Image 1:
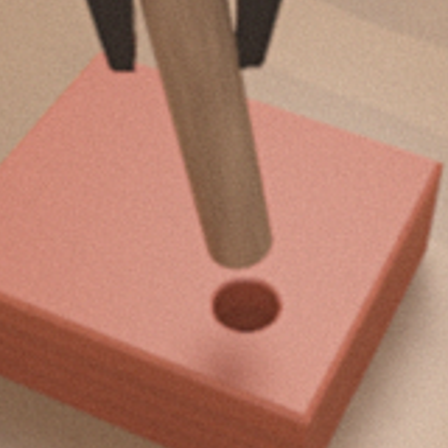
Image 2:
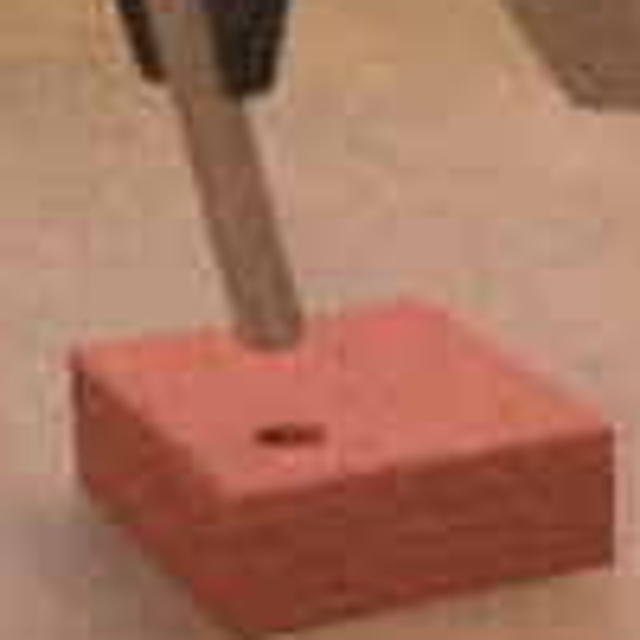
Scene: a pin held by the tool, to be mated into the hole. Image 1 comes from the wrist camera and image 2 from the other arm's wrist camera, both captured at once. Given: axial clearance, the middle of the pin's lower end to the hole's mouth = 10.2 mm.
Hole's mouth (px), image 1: (246, 304)
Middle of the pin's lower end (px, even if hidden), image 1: (240, 245)
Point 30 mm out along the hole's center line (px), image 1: (251, 93)
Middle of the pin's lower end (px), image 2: (275, 343)
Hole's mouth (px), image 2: (289, 434)
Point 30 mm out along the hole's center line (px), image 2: (275, 157)
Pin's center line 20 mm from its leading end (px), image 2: (225, 160)
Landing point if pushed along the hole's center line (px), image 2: (280, 434)
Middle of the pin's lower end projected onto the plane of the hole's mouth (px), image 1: (239, 307)
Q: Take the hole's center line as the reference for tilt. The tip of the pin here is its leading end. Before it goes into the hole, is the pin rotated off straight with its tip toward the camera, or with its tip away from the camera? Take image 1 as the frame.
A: It's rotated with its tip away from the camera.
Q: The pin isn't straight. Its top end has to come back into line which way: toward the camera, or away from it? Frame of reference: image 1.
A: away
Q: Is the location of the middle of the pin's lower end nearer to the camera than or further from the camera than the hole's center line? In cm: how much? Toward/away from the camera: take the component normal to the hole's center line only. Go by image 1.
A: 0.1 cm nearer
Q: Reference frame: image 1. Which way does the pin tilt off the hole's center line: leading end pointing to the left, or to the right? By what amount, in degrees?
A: 8° right
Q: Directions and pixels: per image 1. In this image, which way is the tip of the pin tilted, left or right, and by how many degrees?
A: Right, 8 degrees
